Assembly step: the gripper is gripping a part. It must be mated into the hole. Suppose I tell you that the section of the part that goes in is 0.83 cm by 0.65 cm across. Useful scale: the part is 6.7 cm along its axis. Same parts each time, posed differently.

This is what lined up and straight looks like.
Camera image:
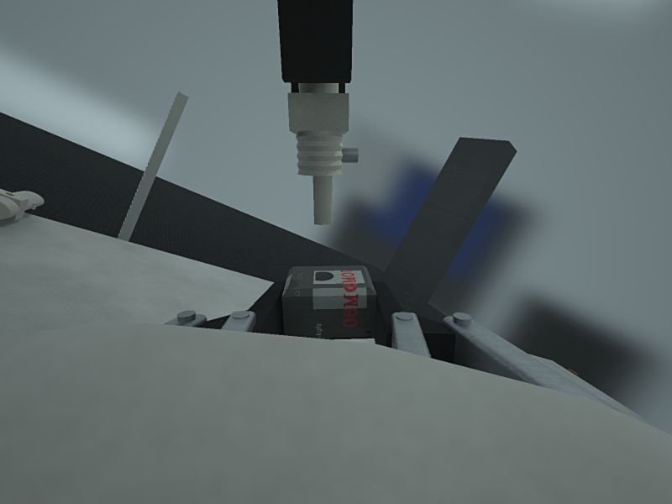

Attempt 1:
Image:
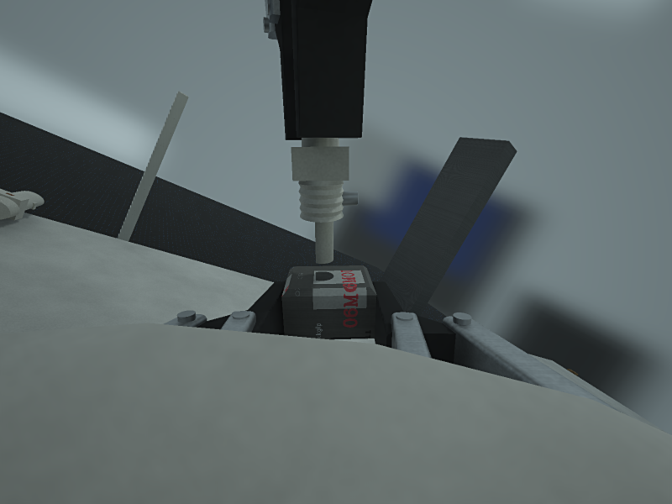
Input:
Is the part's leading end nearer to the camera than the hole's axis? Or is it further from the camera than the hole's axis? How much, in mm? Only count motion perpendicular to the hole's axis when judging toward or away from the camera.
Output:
0.0 mm

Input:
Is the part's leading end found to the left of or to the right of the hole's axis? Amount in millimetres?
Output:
Right, 0.3 mm

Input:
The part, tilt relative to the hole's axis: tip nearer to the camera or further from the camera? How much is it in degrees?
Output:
0°

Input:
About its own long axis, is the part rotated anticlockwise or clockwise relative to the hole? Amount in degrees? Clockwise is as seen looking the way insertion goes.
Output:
0°
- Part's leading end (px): (322,259)
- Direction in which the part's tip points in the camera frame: [0.00, 0.95, 0.32]

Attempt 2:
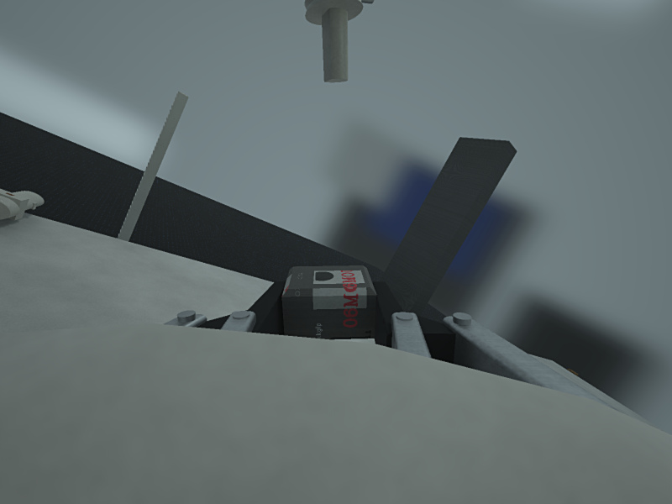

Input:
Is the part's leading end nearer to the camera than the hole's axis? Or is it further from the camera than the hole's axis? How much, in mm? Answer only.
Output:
Further, 0.2 mm

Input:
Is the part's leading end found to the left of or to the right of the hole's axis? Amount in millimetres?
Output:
Right, 5.0 mm

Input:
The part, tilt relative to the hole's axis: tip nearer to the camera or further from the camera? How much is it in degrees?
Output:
Further, 4°

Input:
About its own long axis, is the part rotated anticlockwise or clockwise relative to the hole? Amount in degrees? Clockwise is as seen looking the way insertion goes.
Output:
Anticlockwise, 19°
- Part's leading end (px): (334,80)
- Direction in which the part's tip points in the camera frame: [0.03, 0.92, 0.39]
